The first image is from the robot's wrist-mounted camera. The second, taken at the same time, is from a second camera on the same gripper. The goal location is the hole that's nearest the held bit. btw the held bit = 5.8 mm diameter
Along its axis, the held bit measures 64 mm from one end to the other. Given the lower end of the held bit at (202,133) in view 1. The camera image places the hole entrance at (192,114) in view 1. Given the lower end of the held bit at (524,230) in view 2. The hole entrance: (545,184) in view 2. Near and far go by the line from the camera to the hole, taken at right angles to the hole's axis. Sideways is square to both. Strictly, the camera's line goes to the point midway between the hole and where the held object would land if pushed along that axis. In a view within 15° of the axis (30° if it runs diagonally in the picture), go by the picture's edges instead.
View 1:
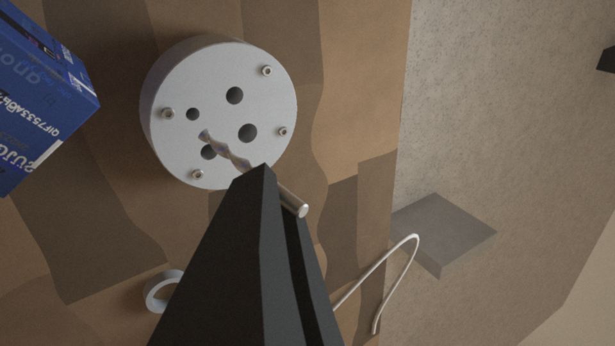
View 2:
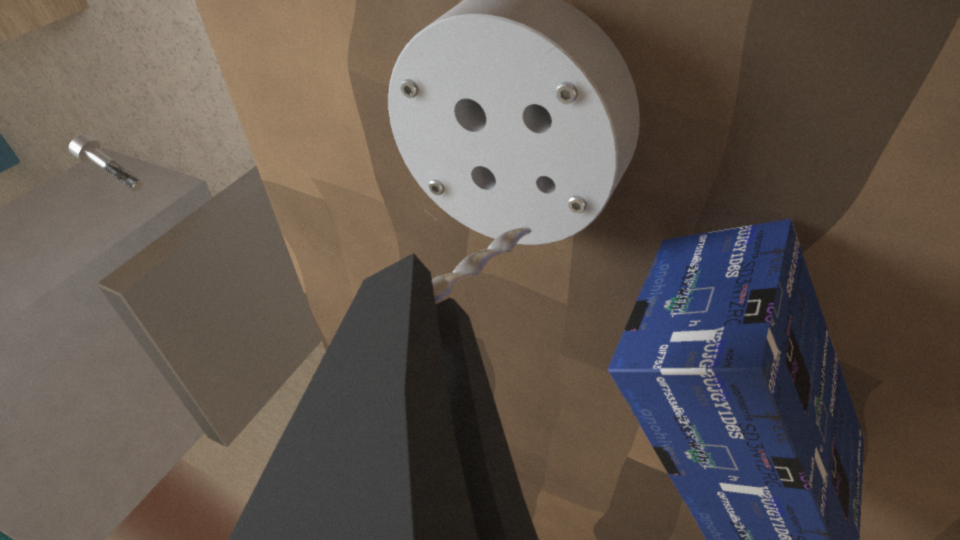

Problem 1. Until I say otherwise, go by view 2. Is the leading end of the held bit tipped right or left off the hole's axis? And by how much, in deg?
right, 15 deg
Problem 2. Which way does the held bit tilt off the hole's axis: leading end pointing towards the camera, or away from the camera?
away
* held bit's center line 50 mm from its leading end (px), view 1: (277,192)
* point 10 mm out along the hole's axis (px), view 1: (199,121)
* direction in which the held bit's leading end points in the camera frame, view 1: [-0.70, -0.49, 0.52]
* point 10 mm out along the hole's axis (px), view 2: (533,202)
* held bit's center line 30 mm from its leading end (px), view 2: (456,276)
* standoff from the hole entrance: 23.6 mm
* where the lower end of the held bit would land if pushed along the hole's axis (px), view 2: (554,187)
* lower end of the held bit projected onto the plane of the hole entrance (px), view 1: (186,115)
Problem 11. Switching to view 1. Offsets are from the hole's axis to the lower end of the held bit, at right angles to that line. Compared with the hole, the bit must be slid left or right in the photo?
Right
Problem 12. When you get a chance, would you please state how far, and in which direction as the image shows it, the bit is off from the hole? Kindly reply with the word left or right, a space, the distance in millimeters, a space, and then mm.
left 2.9 mm
